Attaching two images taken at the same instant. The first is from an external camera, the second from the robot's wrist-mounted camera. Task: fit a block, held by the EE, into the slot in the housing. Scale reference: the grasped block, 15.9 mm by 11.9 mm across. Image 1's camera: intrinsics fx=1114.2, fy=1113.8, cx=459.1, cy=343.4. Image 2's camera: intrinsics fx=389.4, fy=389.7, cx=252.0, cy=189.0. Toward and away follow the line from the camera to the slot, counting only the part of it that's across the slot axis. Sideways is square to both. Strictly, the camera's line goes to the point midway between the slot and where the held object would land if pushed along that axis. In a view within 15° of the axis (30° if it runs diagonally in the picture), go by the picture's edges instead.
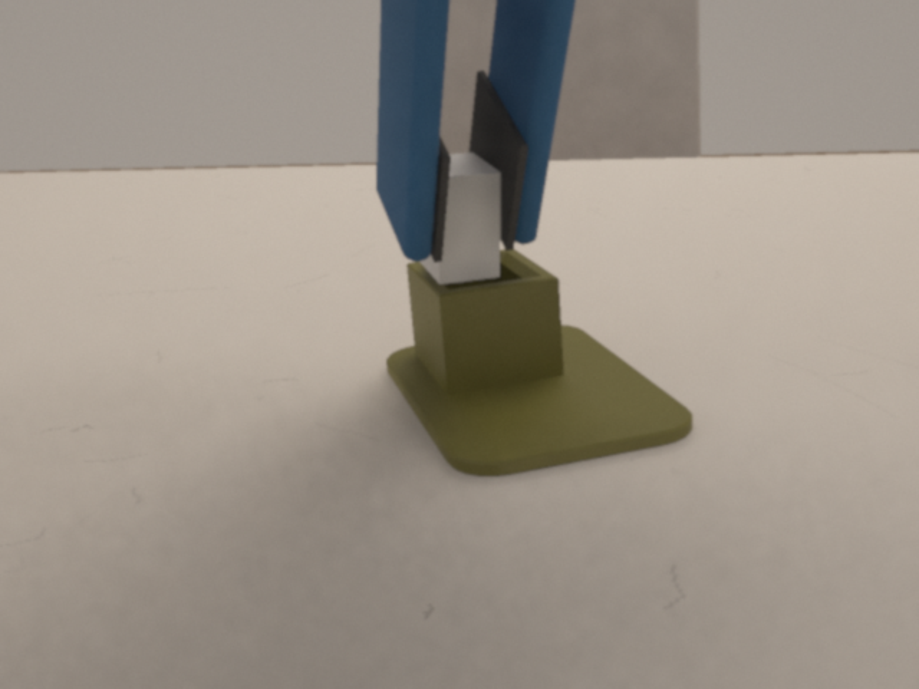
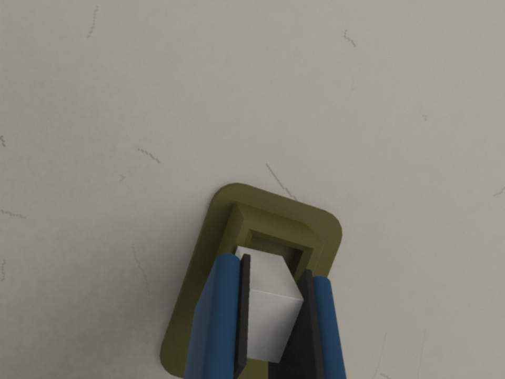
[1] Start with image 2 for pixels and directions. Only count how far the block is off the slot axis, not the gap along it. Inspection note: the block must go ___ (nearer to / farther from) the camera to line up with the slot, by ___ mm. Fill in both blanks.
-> Farther from, 2.4 mm

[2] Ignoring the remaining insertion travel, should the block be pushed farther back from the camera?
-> Yes.

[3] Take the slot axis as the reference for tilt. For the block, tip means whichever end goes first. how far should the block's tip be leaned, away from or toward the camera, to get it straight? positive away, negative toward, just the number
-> +6°

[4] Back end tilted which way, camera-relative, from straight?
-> Away from the camera.

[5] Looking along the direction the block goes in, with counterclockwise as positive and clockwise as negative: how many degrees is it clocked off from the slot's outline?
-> 3°

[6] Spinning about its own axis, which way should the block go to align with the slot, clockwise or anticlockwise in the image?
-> It should go clockwise.

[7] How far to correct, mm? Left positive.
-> -4.1 mm
